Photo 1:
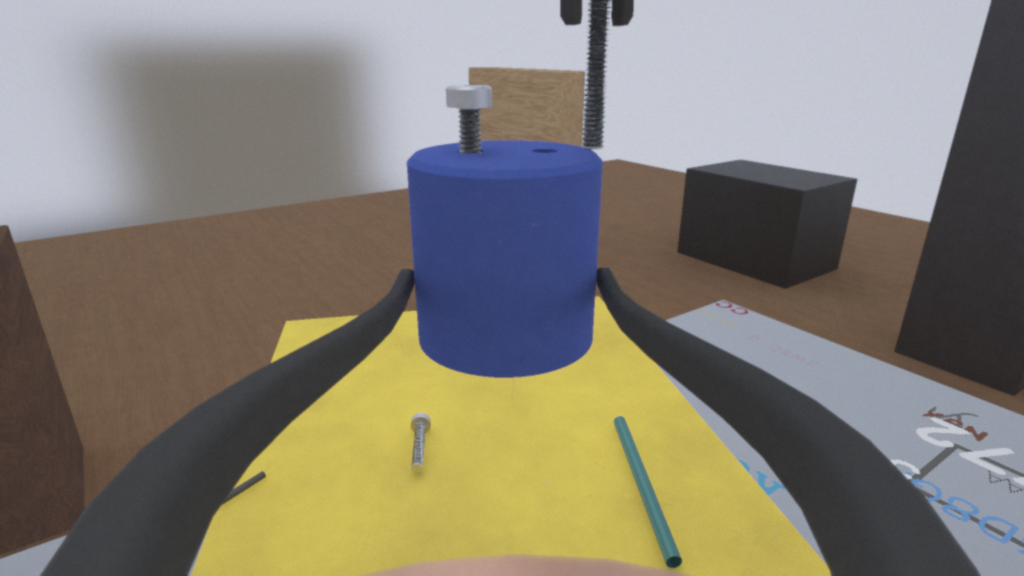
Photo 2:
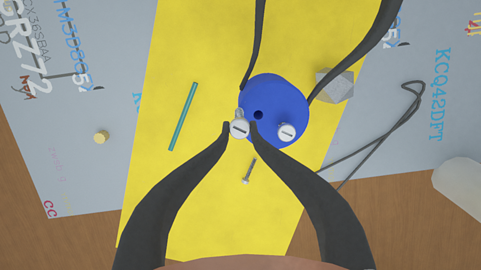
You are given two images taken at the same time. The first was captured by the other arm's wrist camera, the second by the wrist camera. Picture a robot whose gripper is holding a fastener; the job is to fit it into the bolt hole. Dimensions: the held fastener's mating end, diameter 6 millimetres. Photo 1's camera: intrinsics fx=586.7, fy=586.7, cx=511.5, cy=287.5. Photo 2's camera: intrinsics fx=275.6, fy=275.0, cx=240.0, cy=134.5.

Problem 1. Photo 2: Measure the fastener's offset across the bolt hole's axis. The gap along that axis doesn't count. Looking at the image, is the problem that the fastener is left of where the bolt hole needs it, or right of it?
It's left of it.

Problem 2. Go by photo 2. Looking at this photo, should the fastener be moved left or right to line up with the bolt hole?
It should be moved right.

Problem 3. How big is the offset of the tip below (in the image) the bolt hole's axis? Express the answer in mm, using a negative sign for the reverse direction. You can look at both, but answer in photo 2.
-2.5

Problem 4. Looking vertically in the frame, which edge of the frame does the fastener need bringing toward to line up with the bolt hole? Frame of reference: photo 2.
The bottom edge
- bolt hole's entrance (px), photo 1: (544, 150)
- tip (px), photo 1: (592, 147)
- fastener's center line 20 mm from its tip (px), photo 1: (596, 66)
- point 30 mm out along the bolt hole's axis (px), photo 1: (547, 22)
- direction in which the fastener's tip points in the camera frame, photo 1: [0.00, 0.93, 0.38]
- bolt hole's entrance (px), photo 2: (258, 115)
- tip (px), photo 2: (239, 111)
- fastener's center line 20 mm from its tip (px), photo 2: (239, 119)
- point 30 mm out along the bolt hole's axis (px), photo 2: (262, 128)
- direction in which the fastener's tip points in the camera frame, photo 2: [-0.01, -0.31, 0.95]
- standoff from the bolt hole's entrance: 0.2 mm
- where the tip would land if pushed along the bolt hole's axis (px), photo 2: (239, 111)
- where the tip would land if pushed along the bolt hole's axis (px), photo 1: (592, 148)

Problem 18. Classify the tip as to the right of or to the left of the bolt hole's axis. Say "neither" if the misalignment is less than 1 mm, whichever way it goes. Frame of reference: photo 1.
right

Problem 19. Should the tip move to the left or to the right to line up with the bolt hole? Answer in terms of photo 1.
left
